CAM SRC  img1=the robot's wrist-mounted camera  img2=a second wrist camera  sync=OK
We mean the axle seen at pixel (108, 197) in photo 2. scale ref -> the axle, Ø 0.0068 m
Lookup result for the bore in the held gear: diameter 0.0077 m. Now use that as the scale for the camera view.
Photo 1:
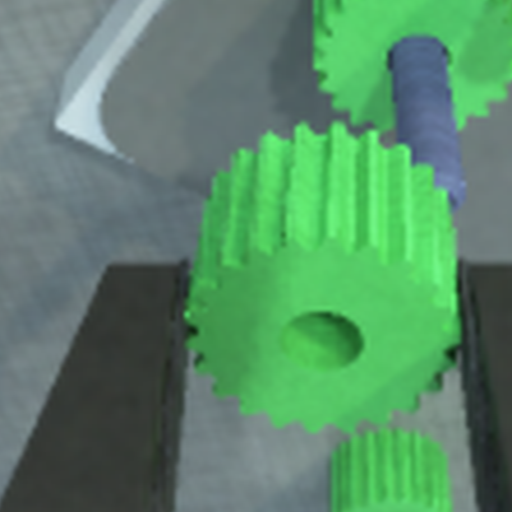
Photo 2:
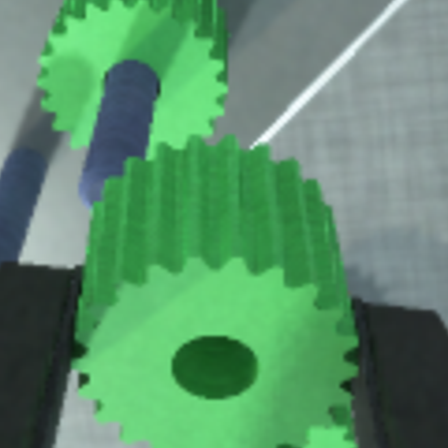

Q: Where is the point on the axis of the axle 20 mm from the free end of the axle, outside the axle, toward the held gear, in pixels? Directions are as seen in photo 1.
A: x=452, y=362

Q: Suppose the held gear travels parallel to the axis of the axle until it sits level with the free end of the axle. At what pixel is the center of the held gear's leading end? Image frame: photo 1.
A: x=327, y=199

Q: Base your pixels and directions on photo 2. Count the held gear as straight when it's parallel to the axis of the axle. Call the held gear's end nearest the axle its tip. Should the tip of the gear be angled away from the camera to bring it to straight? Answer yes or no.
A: yes

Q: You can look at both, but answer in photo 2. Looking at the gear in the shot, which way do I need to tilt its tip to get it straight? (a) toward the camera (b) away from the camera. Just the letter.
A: b

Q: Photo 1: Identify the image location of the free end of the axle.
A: x=434, y=203

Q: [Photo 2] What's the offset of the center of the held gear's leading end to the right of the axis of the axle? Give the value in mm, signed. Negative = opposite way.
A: 11

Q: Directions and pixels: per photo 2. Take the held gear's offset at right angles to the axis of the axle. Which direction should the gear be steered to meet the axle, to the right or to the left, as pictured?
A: It should be steered to the left.

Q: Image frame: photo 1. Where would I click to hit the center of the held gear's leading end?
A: x=327, y=223

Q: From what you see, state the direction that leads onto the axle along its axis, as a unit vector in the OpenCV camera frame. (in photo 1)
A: [0.00, -0.64, 0.77]

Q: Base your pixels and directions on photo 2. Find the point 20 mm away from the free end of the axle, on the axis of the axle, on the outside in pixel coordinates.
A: x=78, y=338

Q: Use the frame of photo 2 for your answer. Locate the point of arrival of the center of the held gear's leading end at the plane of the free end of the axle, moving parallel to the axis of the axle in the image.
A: x=212, y=214

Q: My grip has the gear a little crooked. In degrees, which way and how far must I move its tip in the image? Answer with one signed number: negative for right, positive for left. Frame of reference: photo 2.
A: -3°

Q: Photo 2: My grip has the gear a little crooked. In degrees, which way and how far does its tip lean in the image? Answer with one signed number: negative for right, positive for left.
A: 3°

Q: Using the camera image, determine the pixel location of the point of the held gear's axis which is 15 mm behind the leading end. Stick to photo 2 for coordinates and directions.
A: x=214, y=357

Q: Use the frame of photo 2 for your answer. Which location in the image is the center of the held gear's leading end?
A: x=211, y=234

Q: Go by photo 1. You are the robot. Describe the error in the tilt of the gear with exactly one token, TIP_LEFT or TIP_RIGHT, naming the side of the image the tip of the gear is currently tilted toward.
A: TIP_RIGHT

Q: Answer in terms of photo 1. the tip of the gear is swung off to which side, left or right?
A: right
